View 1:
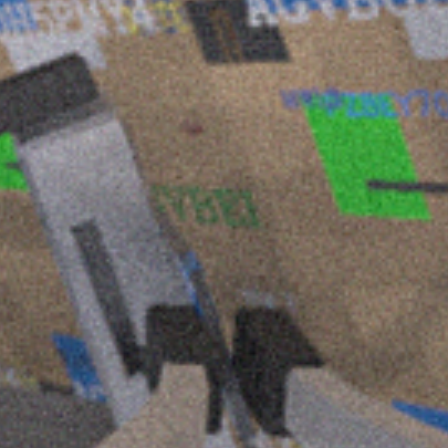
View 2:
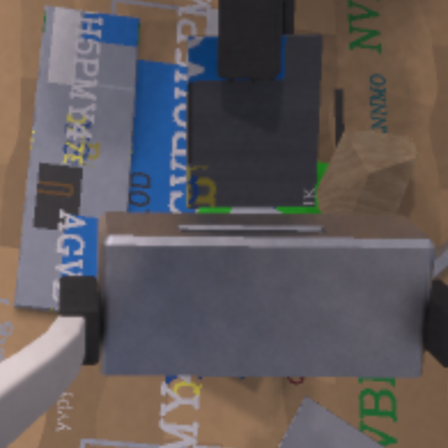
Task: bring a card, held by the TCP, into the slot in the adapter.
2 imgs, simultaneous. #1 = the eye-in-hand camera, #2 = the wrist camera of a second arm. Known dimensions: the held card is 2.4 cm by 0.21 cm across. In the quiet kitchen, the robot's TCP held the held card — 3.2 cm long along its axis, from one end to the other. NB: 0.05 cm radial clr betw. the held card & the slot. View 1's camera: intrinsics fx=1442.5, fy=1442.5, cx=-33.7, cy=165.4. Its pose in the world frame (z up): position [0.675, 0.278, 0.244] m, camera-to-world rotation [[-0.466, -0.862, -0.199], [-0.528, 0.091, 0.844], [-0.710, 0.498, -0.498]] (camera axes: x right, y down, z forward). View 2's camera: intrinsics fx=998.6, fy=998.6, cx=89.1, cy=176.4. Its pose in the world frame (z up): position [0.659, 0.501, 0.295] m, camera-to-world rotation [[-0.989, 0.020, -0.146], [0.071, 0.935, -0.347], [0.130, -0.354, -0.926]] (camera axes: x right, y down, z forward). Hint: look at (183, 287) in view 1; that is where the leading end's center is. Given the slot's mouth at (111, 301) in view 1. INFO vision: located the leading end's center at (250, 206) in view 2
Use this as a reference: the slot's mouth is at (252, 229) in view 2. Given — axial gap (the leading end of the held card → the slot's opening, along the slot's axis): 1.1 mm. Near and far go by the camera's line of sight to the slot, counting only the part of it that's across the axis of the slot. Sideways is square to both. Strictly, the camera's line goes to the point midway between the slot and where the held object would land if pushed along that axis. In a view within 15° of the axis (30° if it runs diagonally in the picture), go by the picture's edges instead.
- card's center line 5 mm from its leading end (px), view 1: (189, 296)
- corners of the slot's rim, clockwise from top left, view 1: (74, 229), (93, 222), (148, 371), (129, 378)
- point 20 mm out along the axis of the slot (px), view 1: (129, 345)
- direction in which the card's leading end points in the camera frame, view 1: [0.00, -0.18, 0.98]
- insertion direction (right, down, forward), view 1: [-0.02, -0.21, 0.98]
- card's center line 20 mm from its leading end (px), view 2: (252, 101)
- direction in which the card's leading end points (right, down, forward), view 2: [0.02, 0.97, 0.26]
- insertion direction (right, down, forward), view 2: [-0.02, 0.97, 0.25]
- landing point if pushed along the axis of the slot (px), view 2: (249, 212)
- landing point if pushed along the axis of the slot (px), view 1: (182, 285)
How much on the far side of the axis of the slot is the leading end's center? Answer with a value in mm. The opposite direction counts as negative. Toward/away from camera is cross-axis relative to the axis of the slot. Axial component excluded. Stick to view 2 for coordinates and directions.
+10.8
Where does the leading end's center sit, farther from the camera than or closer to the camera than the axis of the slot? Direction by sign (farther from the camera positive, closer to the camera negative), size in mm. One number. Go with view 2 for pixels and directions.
+10.8
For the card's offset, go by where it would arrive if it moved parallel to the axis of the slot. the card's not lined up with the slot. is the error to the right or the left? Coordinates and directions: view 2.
to the left
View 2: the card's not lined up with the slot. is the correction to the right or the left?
to the right
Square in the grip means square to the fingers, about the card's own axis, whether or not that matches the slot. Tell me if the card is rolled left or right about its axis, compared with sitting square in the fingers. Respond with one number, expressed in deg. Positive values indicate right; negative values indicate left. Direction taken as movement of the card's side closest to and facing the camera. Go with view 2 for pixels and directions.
+21
